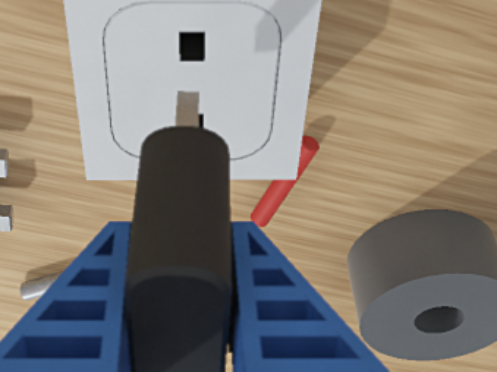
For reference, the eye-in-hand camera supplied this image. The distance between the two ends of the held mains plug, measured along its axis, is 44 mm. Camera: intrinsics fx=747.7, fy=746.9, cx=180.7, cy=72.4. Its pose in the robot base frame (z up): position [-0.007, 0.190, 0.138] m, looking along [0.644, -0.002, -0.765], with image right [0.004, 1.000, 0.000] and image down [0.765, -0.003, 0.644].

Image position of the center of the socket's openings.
(191,88)
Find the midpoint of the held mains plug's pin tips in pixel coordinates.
(188,144)
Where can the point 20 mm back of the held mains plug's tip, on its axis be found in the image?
(183,226)
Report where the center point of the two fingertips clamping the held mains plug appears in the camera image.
(181,249)
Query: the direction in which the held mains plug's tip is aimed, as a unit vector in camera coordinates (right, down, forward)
[0.04, -0.64, 0.76]
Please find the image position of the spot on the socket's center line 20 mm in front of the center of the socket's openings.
(193,158)
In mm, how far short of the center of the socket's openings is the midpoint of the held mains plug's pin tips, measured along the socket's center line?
16 mm
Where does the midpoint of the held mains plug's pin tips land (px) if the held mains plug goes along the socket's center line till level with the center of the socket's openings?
(187,90)
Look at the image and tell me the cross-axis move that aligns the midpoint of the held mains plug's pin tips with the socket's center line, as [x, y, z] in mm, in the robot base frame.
[-0.7, 0.9, 0.0]
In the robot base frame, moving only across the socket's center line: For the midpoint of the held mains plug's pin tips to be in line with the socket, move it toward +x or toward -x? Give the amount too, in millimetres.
1 mm -x
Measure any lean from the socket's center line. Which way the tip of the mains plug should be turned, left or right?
It should be turned to the left.
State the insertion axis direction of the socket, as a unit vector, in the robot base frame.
[0.00, 0.00, -1.00]
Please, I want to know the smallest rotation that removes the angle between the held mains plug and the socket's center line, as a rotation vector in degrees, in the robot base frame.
[-2, 0, 0]
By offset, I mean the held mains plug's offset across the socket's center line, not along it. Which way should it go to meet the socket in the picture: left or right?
Right
